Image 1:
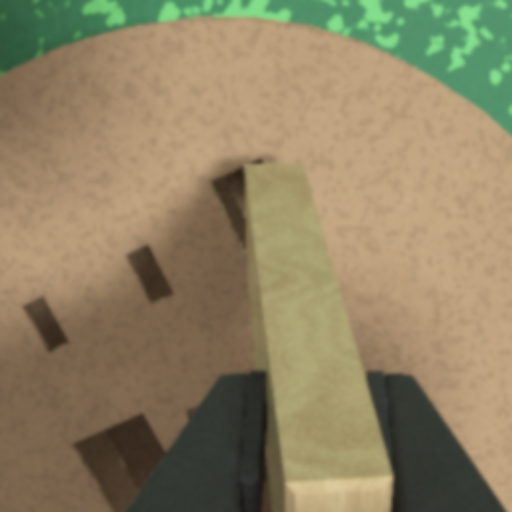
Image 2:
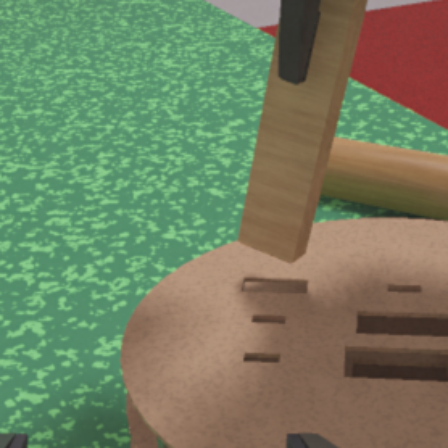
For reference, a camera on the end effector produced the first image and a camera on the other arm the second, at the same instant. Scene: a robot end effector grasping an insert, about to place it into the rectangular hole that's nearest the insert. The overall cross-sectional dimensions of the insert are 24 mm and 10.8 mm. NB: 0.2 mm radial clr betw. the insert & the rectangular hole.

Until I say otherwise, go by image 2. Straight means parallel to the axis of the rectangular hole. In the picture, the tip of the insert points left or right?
left

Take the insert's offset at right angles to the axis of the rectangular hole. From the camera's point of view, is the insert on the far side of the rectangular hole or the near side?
The far side

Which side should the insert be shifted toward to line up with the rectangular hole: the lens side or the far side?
the lens side

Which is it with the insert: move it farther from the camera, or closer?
Move it closer to the camera, 4 mm.

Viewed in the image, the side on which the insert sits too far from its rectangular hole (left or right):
Left

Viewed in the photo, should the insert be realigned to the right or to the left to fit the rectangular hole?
Right

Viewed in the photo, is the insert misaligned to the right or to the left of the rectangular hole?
Left

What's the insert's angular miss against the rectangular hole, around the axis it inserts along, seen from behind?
24.1 degrees clockwise
